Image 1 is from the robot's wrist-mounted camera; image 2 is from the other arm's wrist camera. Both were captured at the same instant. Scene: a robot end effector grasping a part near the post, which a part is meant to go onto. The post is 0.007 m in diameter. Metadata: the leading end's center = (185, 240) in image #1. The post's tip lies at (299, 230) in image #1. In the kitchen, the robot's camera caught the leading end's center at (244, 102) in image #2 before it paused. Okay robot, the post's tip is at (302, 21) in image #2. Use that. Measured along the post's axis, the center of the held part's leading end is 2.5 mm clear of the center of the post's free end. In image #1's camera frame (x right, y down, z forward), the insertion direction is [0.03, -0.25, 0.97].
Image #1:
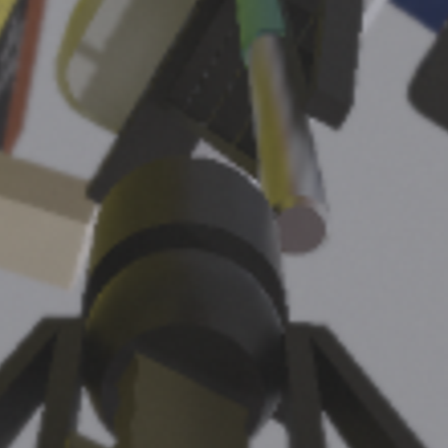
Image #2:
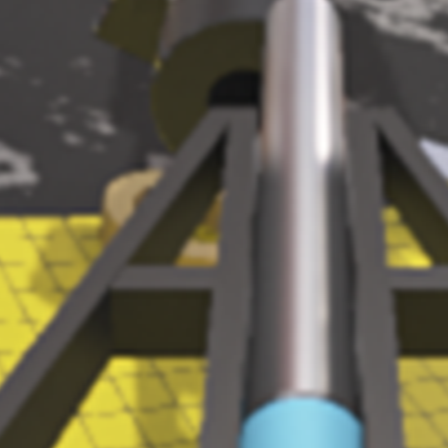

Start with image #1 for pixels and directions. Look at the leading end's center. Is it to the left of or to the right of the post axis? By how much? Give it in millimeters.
Left, 11.7 mm
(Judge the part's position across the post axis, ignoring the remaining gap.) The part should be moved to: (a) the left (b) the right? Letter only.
b
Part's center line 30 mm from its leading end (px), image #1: (182, 412)
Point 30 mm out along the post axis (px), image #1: (326, 395)
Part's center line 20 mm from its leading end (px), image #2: (251, 13)
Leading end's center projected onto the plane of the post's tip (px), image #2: (243, 114)
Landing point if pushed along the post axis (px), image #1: (186, 229)
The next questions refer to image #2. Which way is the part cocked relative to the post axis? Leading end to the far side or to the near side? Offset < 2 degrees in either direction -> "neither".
neither
